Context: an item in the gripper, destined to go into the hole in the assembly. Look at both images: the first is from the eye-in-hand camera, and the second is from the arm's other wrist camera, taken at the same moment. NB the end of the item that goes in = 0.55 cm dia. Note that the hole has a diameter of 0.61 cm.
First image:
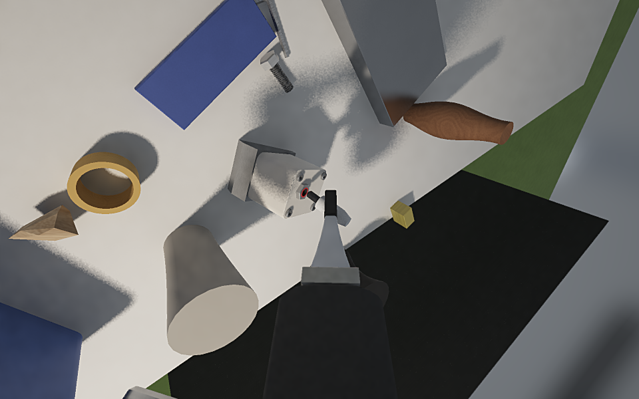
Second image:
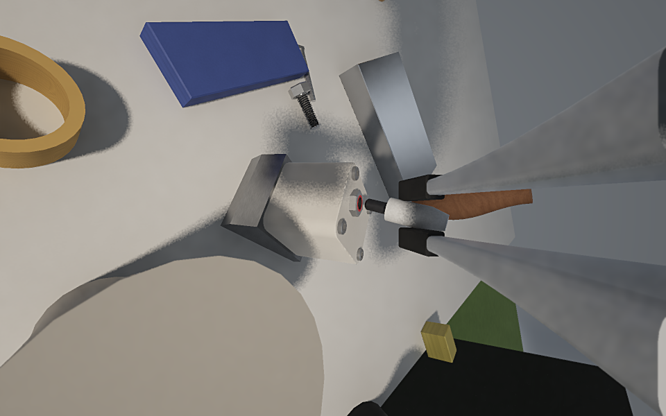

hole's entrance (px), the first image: (304, 192)
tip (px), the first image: (308, 193)
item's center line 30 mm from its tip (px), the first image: (340, 217)
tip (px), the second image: (366, 203)
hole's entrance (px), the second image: (359, 203)
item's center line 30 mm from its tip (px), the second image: (431, 219)
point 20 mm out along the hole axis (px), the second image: (402, 205)
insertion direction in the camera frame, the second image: [-0.92, -0.06, 0.39]
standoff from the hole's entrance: 2.8 mm
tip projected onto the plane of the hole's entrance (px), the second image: (360, 203)
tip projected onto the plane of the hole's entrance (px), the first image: (305, 191)
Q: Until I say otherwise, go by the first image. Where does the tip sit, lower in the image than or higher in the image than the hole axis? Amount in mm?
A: higher, 0.8 mm
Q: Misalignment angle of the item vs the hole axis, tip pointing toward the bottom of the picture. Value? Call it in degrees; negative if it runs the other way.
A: -9
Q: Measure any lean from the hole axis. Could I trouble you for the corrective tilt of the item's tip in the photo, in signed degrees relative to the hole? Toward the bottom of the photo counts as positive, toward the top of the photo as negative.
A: +9°
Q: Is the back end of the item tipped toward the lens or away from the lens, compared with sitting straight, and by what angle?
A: Away from the lens, 5°
